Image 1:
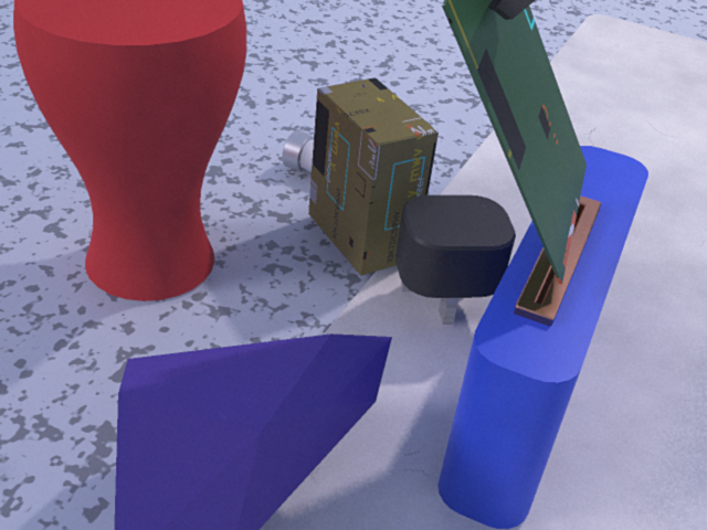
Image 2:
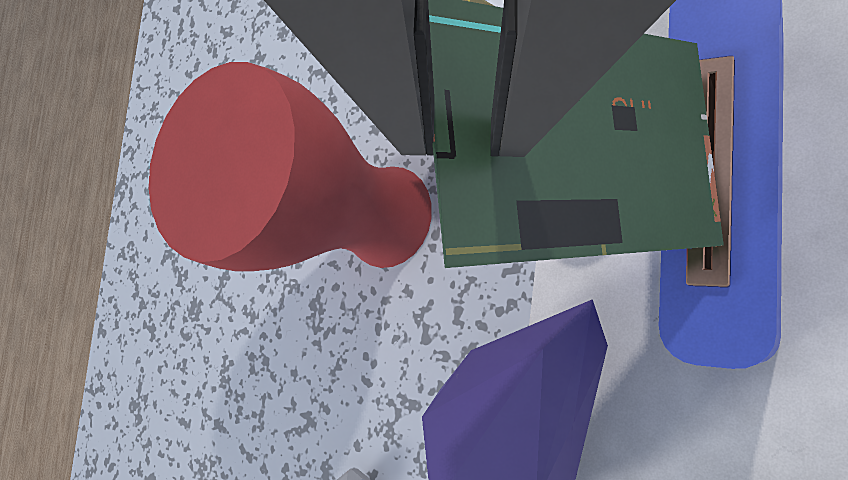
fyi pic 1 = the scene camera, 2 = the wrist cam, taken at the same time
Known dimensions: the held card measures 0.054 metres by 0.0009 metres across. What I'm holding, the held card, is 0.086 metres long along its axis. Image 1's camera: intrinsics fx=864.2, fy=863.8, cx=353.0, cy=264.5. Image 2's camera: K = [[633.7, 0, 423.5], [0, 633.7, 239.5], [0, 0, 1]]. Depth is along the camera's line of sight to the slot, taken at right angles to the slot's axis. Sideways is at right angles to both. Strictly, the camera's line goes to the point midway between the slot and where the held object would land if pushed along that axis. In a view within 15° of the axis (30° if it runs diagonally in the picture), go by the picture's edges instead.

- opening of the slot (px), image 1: (562, 249)
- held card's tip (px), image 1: (574, 220)
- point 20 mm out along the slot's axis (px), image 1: (579, 193)
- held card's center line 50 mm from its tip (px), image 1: (518, 77)
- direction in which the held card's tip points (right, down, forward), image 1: [0.43, 0.72, 0.54]
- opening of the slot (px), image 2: (709, 168)
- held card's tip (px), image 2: (709, 143)
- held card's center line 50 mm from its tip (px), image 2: (569, 136)
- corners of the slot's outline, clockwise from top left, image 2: (709, 75), (715, 74), (710, 265), (704, 265)
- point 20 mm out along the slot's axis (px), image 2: (700, 148)
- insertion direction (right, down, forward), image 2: [0.50, 0.15, 0.85]
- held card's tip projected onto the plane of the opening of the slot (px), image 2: (712, 151)
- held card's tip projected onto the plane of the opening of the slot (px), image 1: (567, 241)
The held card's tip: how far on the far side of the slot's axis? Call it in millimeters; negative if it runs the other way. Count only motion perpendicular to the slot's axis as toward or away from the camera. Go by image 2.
4.3
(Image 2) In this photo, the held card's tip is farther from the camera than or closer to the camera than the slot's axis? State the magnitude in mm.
farther, 4.3 mm
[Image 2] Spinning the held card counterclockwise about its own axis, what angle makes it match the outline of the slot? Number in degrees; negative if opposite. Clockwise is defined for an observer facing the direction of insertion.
-5.2
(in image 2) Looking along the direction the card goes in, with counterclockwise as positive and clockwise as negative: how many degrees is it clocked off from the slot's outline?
5.2°
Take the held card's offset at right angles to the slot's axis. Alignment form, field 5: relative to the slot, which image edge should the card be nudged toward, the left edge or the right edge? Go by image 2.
Left edge
